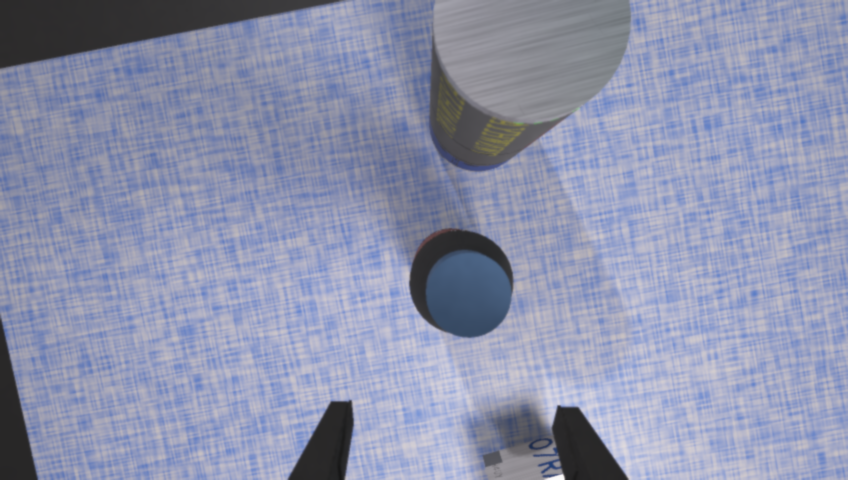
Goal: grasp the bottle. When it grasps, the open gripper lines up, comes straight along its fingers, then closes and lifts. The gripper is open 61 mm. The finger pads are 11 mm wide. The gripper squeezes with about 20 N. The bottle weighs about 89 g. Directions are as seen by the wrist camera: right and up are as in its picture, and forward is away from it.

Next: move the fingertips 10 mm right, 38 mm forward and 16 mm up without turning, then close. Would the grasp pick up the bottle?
No

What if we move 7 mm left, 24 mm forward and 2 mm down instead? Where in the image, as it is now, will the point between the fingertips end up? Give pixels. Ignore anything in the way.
(431, 394)

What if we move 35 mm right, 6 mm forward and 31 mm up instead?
(563, 309)
